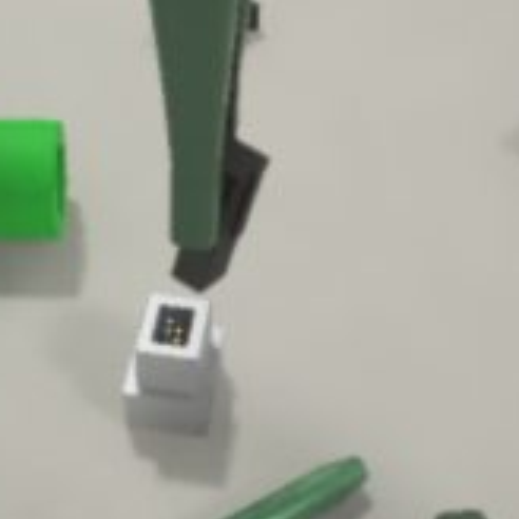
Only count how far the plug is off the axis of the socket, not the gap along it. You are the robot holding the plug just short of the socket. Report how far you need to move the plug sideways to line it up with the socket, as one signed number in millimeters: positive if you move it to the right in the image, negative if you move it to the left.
-4.4 mm
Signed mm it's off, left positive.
-4.4 mm
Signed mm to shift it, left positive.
4.4 mm
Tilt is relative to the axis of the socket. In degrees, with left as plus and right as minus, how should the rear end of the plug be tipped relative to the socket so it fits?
+16°
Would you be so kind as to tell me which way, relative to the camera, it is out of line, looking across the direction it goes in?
Toward the camera
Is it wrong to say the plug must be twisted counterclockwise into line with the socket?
No
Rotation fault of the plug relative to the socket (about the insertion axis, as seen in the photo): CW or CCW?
CW
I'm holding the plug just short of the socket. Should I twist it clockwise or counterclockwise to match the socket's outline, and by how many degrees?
Counterclockwise, 24 degrees.
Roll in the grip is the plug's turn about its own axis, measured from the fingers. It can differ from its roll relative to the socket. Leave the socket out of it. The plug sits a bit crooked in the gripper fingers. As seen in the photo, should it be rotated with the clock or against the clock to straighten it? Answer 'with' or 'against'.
against
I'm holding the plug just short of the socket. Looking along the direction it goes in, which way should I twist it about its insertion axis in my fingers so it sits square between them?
Counterclockwise
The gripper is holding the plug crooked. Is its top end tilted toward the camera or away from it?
away
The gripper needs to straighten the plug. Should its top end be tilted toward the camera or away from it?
toward
